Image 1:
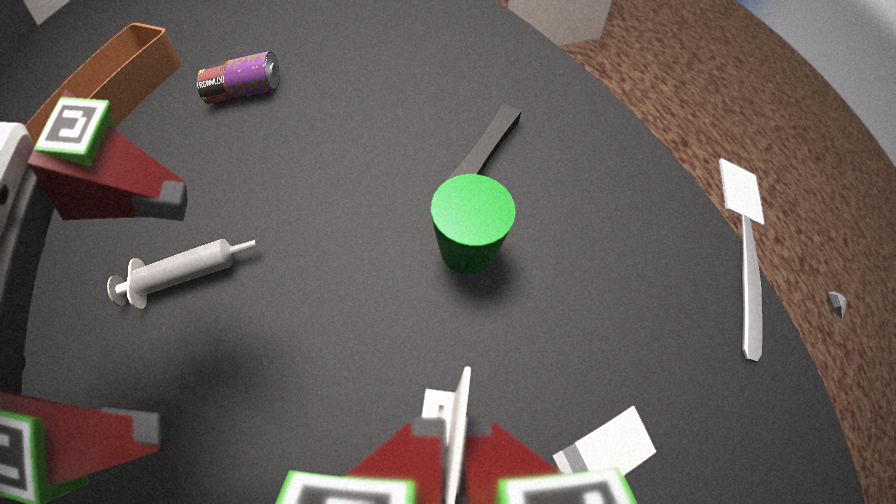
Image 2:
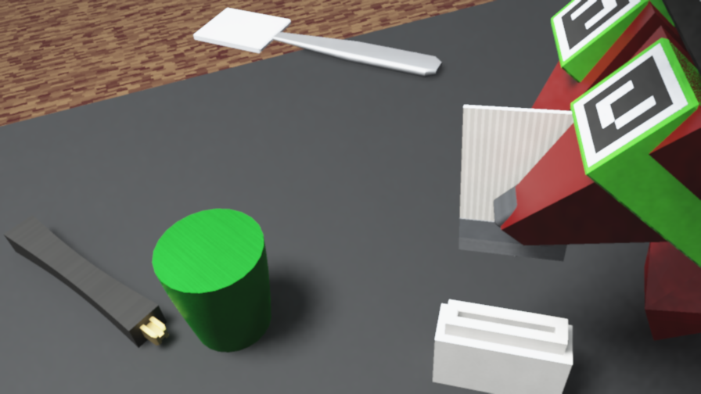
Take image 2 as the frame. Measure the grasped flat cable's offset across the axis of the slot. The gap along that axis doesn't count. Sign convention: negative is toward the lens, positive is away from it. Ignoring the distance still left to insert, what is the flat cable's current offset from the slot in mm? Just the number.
3.2
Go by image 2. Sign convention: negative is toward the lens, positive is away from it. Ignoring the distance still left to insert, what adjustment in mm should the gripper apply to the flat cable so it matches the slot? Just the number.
-3.2
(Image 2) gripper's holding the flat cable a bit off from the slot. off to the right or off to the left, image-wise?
to the left
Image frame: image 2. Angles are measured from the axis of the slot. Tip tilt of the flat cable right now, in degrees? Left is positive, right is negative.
-2°
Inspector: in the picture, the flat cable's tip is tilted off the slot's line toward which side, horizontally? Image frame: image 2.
Right
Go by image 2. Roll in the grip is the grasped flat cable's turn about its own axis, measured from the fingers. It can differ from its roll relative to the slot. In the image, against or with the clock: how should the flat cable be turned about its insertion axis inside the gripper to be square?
against the clock
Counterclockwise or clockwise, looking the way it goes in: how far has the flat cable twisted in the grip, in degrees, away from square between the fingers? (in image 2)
clockwise, 7 degrees
